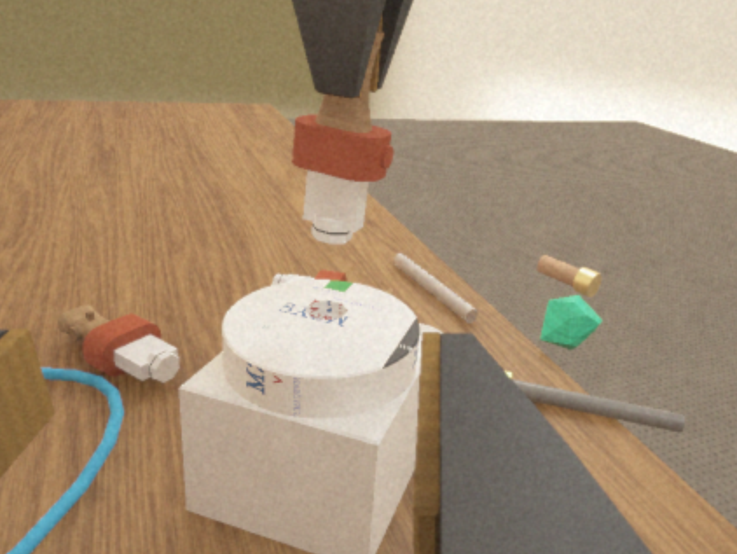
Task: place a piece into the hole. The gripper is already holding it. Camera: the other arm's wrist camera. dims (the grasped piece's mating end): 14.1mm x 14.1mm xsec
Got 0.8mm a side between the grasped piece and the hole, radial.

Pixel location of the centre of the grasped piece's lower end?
(331, 236)
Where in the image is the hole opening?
(326, 309)
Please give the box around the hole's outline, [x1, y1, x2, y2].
[305, 300, 347, 320]
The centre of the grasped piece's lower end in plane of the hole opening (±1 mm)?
No
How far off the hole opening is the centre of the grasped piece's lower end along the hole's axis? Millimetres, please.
30 mm
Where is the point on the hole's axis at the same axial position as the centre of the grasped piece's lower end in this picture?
(329, 238)
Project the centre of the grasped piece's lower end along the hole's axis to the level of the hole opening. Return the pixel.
(328, 307)
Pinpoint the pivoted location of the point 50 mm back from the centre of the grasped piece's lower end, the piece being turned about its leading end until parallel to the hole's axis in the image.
(337, 103)
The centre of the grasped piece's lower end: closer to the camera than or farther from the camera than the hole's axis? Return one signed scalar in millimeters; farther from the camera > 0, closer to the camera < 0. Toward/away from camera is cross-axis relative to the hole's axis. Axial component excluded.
+2
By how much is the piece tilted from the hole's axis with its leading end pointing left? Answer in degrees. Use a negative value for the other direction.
+3
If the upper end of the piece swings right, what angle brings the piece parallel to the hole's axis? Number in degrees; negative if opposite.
-3
